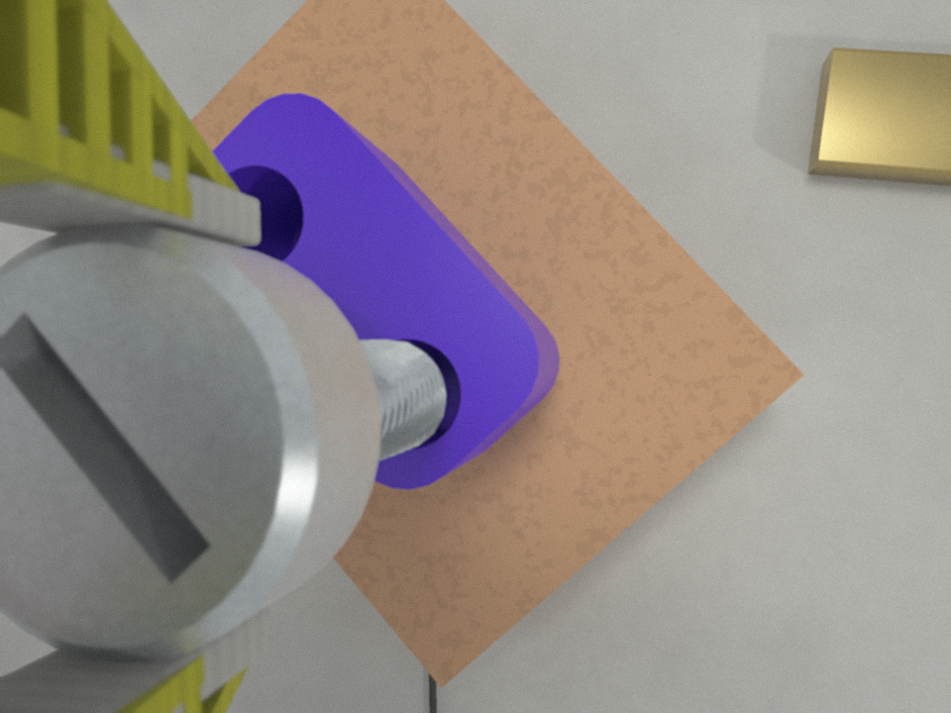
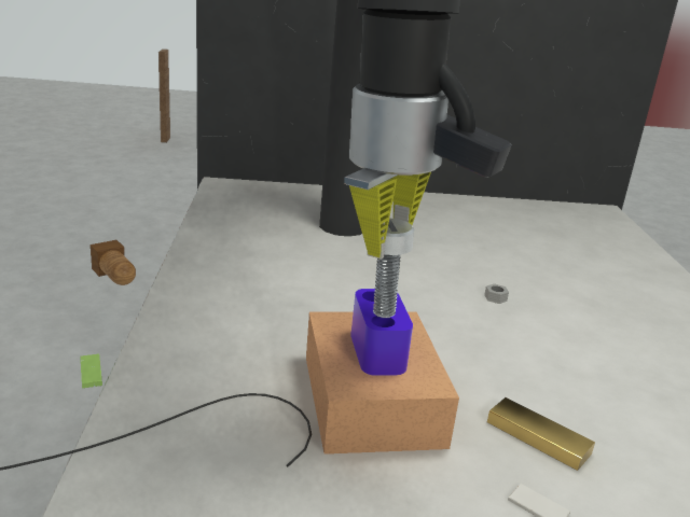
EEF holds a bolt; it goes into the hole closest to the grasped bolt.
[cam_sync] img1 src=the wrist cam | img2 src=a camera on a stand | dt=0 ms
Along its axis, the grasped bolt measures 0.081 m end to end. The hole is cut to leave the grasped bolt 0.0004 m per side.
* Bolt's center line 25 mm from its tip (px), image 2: (386, 286)

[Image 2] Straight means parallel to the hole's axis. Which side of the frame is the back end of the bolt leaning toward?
Left

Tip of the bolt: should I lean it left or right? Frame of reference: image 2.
Left.
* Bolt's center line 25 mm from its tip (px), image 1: (342, 404)
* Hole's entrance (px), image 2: (383, 321)
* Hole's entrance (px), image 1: (406, 394)
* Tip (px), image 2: (384, 312)
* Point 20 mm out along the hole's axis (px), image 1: (375, 398)
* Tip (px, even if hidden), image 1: (394, 396)
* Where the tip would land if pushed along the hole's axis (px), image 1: (407, 394)
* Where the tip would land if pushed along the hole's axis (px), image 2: (383, 321)
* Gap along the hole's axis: 8.8 mm

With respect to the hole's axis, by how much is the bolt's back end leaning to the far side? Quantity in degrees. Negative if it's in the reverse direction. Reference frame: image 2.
0

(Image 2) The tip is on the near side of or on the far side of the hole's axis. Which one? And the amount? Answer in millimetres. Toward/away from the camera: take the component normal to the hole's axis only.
0.0 mm
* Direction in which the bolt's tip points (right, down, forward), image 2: [-0.05, 0.91, 0.41]
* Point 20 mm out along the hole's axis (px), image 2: (385, 301)
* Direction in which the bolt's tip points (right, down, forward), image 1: [0.21, -0.01, 0.98]

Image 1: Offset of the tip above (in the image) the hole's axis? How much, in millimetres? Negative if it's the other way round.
0.0

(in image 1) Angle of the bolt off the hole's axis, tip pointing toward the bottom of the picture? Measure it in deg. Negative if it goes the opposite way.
0
